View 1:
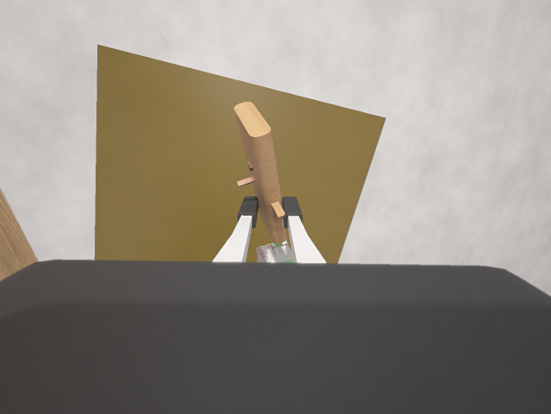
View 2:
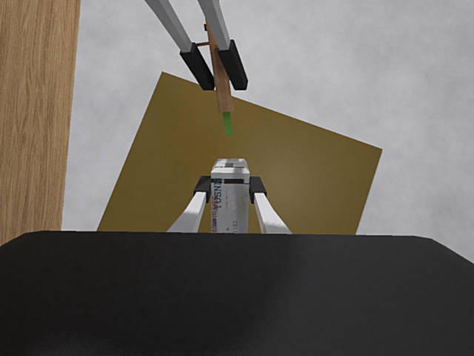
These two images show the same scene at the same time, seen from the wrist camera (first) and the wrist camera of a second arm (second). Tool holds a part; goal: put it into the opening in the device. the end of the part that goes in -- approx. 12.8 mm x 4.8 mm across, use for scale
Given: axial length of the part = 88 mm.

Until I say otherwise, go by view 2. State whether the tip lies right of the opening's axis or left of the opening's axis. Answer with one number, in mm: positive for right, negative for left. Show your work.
Tip at (229,134), opening at (229,164)
Gap along the axis ≈ 17.9 mm
Pushed straight in, it lands at (228,161)
Its miss has a component of 0.3 px left
Scale that way ≈ 1.51 px/mm
Offset = 0.3 / 1.51 = 0.2 mm
So: -0.2
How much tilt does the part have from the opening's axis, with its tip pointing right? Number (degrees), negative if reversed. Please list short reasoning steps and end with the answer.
Tip at (229,134)
50 mm back along its center line: (217,52)
If it were straight, that would be at (230,52)
The difference has a component of 12.5 px left
At about 1.63 px/mm, that's 12.5 / 1.63 = 7.7 mm
Its back end leans asin(7.7 / 50) = 9° that way, so its tip points right
So: +9
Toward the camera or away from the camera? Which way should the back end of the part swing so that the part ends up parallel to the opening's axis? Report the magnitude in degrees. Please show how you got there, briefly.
If it were straight, the part would be seen about 86° from end-on
It's seen about 84° from end-on
Its back end leans 86 - 84 = 2° toward the camera, so its tip points away from the camera
So: 2 degrees away
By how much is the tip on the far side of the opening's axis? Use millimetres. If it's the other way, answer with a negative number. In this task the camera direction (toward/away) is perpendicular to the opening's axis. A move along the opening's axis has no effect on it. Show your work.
View 2: tip at (229,134), opening at (229,164)
View 1: tip at (275,239), opening at (282,270)
Let g be the gap along the axis, d the offset away from view 2's camera, and s the offset to the right in view 2
s ≈ -0.2 mm
In view 2 it looks 20.0 mm out along the axis: 0.98 g + 0.19 d = 20.0
In view 1 it looks 19.7 mm out along the axis: 0.56 g + 0.76 d + 0.33 s = 19.7
Solving: g = 17.9 mm, d = 12.8 mm
So: +12.8
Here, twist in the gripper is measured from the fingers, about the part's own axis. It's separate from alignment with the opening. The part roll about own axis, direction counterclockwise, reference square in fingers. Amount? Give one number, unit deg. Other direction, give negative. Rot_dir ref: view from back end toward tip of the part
+22
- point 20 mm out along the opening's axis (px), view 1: (283,252)
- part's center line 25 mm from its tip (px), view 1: (270,214)
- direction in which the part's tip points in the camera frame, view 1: [0.13, 0.64, 0.76]
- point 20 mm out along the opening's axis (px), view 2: (229,132)
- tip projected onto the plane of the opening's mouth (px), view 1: (275,256)
